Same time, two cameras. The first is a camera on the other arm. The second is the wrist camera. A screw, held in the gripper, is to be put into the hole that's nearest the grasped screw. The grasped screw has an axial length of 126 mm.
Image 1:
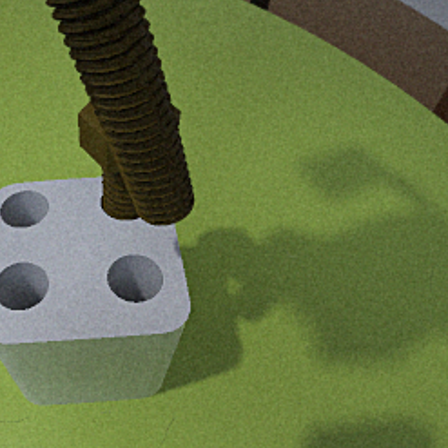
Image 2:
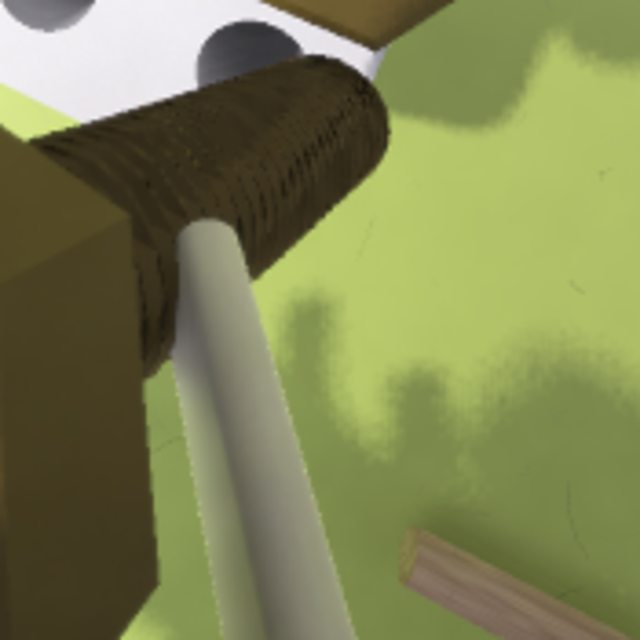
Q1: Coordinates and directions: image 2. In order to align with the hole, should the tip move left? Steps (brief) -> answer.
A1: Tip at (324, 119), hole at (252, 75)
Gap along the axis ≈ 33.1 mm
Pushed straight in, it lands at (313, 62)
Its miss has a component of 62.0 px right
Scale that way ≈ 5.57 px/mm
Offset = 62.0 / 5.57 = 11.1 mm
So: yes

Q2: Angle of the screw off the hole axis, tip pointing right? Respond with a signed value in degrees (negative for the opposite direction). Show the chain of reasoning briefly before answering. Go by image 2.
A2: Tip at (324, 119)
50 mm back along its center line: (219, 177)
If it were straight, that would be at (352, 269)
The difference has a component of 127.2 px left
At about 9.66 px/mm, that's 127.2 / 9.66 = 13.2 mm
Its back end leans asin(13.2 / 50) = 15° that way, so its tip points right
So: 15

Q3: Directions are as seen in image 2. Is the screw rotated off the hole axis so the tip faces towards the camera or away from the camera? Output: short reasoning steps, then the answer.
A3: Tip at (324, 119)
50 mm back along its center line: (219, 177)
If it were straight, that would be at (352, 269)
The difference has a component of 74.3 px towards the camera
At about 9.19 px/mm, that's 74.3 / 9.19 = 8.1 mm
Its back end leans asin(8.1 / 50) = 9° that way, so its tip points away from the camera
So: away

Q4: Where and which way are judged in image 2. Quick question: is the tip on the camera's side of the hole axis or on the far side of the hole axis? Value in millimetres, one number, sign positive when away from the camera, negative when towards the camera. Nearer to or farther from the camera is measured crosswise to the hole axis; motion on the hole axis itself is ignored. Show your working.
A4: Image 2: tip at (324, 119), hole at (252, 75)
Image 1: tip at (165, 203), hole at (135, 277)
Let g be the gap along the axis, d the offset away from image 2's camera, and s the offset to the right in image 2
s ≈ 11.1 mm
In image 2 it looks 5.2 mm out along the axis: 0.27 g + 0.96 d - 0.1 s = 5.2
In image 1 it looks 25.1 mm out along the axis: 0.53 g - 0.68 d + 0.51 s = 25.1
Solving: g = 33.1 mm, d = -2.8 mm
So: -2.8
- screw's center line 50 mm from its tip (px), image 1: (122, 75)
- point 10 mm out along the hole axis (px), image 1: (136, 263)
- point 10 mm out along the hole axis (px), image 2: (252, 91)
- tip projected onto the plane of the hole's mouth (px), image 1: (155, 260)
